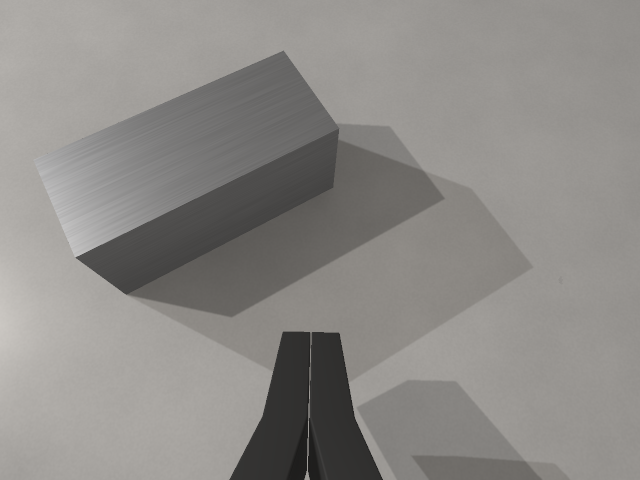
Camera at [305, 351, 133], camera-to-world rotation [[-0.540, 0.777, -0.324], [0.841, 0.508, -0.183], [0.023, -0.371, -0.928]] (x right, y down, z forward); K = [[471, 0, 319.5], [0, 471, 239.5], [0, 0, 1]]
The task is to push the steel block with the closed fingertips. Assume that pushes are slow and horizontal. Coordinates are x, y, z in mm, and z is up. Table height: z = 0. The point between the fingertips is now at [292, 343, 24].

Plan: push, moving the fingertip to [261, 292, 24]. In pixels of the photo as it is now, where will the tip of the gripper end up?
[214, 153]

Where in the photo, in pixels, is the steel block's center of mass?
[203, 175]

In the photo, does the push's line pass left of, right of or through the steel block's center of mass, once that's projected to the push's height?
Right of it

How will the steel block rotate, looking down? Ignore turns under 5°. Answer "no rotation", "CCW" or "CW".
CCW
